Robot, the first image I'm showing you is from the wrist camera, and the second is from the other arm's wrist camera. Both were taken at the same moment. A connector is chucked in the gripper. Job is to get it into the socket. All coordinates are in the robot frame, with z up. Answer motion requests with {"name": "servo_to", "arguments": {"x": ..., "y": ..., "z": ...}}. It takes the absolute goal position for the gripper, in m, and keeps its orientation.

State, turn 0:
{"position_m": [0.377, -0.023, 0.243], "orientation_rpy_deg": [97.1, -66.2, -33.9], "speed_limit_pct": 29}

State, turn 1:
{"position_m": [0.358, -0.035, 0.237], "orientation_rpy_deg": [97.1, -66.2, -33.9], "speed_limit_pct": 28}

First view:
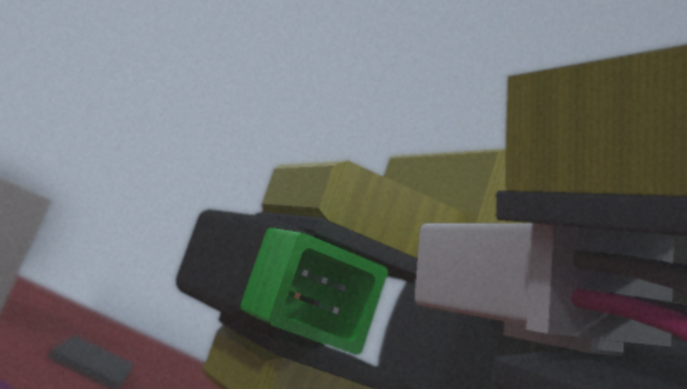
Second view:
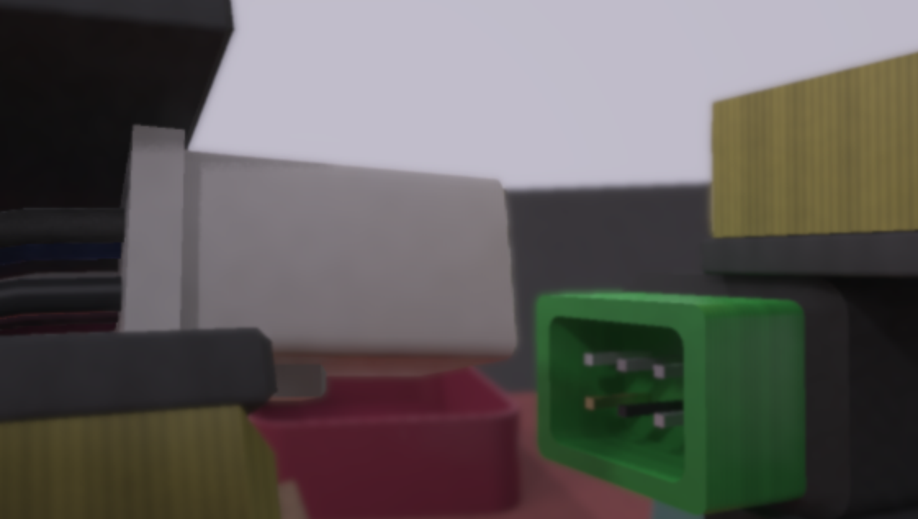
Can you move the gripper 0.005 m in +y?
{"name": "servo_to", "arguments": {"x": 0.358, "y": -0.030, "z": 0.237}}
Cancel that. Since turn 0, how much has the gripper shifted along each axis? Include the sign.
[-0.019, -0.012, -0.006]
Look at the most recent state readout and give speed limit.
28%
